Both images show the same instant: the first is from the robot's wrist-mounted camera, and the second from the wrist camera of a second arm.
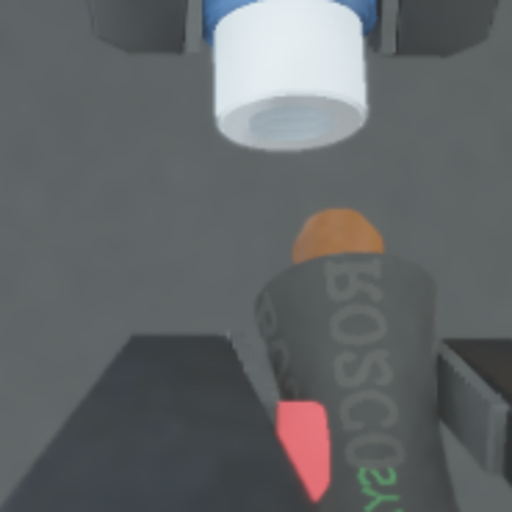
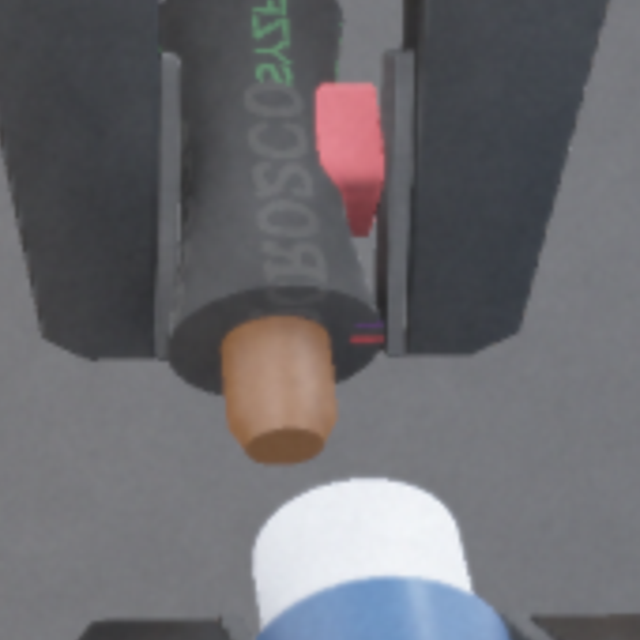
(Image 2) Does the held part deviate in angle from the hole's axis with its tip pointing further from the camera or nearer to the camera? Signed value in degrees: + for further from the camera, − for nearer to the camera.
18
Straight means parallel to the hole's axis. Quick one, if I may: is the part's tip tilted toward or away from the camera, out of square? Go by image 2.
Away
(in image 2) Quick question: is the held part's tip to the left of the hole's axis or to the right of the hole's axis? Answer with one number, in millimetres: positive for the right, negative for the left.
-3
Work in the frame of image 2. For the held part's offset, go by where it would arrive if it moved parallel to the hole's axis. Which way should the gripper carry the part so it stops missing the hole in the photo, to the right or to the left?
It should carry it to the right.
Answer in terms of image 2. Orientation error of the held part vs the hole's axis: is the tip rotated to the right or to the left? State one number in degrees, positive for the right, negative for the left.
-3
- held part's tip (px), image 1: [334, 227]
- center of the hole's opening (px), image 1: [291, 123]
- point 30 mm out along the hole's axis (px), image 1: [305, 446]
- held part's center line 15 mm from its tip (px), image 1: [354, 369]
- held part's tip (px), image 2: [285, 447]
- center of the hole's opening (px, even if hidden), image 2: [354, 548]
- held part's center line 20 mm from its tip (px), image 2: [261, 214]
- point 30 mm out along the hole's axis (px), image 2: [301, 270]
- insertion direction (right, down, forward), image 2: [0.00, 0.69, -0.72]
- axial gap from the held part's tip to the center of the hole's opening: 10 mm
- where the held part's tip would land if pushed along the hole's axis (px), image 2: [301, 549]
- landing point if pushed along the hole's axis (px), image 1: [329, 124]
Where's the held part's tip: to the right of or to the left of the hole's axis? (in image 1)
right
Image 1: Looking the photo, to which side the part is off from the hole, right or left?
Right
